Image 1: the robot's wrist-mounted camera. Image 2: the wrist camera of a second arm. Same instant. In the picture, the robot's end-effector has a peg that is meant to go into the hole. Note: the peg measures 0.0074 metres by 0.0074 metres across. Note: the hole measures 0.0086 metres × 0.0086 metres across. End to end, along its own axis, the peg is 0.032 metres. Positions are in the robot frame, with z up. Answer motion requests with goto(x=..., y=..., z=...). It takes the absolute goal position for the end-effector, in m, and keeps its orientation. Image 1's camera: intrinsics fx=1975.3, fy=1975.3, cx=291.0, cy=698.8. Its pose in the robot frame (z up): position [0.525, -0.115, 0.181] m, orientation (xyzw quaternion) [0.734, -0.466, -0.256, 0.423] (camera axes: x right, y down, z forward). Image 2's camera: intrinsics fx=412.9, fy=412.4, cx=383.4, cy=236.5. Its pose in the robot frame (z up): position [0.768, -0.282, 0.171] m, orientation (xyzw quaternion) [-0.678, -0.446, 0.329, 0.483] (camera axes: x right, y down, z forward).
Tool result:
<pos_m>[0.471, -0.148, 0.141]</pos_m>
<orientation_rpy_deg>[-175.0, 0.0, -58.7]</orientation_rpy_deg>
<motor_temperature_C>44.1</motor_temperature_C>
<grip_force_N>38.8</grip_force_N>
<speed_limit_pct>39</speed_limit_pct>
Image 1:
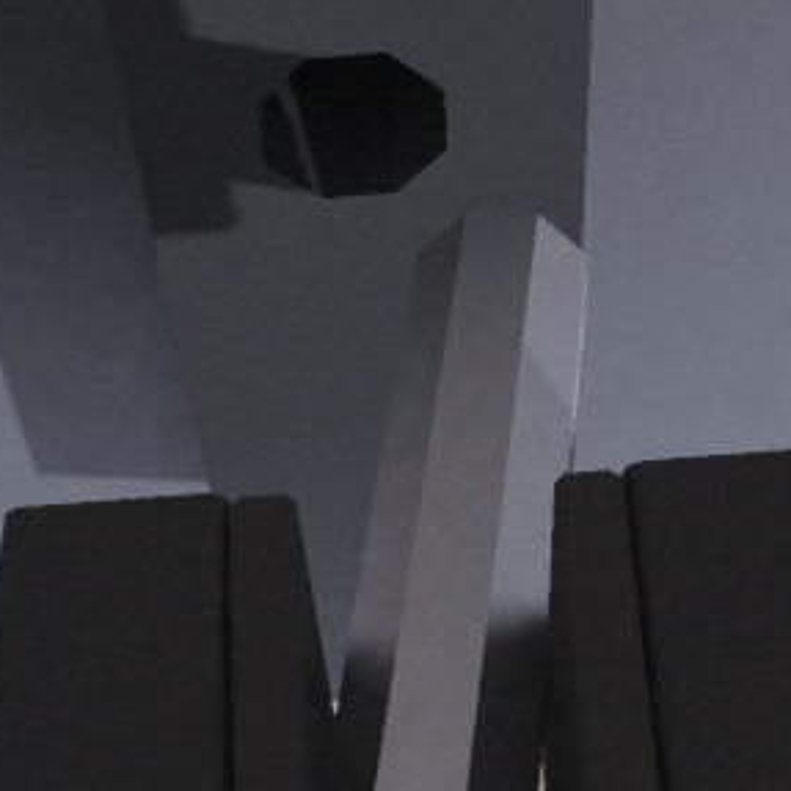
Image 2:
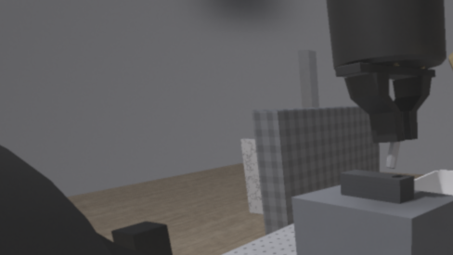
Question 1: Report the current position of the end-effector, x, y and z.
[0.471, -0.148, 0.141]
